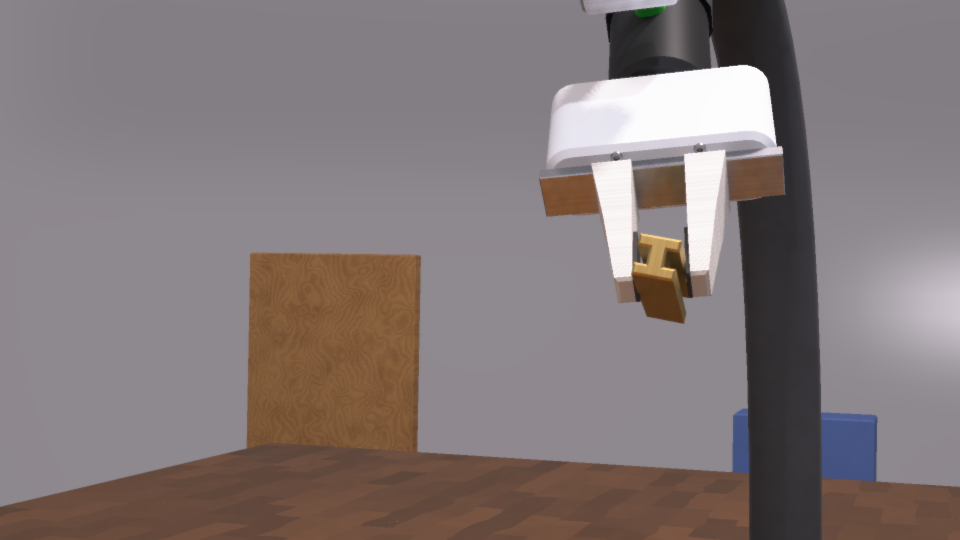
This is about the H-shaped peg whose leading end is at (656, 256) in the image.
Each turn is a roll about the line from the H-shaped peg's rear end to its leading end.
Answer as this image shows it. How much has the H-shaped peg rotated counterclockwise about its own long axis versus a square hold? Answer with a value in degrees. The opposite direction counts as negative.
-15.7
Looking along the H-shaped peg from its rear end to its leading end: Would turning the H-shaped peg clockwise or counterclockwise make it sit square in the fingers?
Clockwise
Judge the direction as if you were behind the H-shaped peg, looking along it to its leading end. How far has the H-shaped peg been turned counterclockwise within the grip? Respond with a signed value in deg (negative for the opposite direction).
15.7
